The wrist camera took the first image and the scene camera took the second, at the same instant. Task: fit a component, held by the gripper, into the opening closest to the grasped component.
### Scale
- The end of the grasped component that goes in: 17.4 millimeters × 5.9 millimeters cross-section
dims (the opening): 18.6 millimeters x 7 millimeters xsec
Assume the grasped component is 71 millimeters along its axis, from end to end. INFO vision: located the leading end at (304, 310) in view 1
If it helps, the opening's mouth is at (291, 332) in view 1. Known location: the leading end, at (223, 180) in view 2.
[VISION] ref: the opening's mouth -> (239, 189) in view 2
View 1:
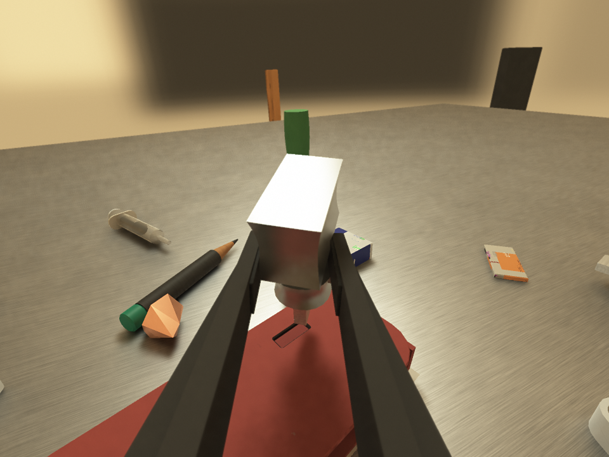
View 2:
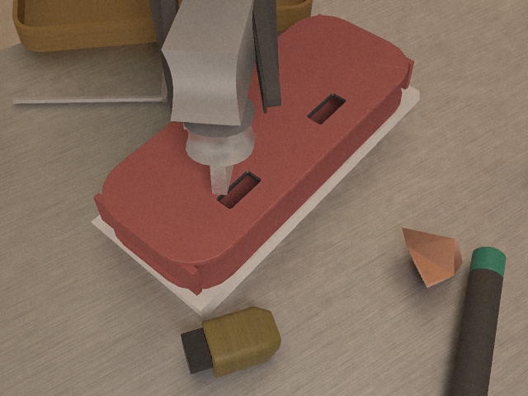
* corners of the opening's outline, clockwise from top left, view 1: (272, 338), (301, 319), (310, 327), (282, 347)
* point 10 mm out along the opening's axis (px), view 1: (291, 318)
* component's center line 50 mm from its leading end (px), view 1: (302, 232)
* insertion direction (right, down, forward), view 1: [-0.02, 0.86, 0.50]
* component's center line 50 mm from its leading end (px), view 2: (216, 71)
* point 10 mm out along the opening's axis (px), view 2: (237, 174)
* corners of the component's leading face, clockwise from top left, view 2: (219, 165), (233, 166), (227, 195), (212, 194)
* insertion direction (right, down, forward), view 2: [0.03, 0.59, 0.80]
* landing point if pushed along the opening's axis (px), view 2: (225, 198)
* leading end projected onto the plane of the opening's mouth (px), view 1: (304, 327)

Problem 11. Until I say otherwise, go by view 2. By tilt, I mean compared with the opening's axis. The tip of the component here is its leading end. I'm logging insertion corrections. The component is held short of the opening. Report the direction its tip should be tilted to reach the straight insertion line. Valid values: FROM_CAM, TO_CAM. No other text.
FROM_CAM

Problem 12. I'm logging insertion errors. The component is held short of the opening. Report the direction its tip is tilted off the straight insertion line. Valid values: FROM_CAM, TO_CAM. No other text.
TO_CAM

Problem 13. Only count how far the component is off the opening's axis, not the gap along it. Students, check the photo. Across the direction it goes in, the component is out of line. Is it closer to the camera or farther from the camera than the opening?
Closer

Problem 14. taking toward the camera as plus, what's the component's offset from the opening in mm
+3.7 mm

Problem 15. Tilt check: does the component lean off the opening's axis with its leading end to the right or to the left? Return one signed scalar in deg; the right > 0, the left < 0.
-1.7

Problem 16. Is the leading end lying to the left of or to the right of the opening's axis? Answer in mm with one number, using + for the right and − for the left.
-6.0

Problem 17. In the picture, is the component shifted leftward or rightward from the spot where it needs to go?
It's shifted leftward.

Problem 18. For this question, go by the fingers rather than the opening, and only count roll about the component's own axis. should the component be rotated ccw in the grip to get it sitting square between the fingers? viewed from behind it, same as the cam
yes

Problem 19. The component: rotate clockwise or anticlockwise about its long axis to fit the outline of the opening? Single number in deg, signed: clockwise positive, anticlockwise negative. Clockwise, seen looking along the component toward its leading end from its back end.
34.0

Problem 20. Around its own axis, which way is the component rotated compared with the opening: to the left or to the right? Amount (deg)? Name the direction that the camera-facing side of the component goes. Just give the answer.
right, 34.0 degrees

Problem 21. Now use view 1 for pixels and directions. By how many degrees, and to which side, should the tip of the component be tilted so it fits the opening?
1.9° to the left

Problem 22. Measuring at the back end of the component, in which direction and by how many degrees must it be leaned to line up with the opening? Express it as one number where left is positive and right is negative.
-1.9°

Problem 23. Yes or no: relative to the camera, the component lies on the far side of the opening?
Yes

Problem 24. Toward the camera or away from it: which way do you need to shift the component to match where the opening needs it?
Toward
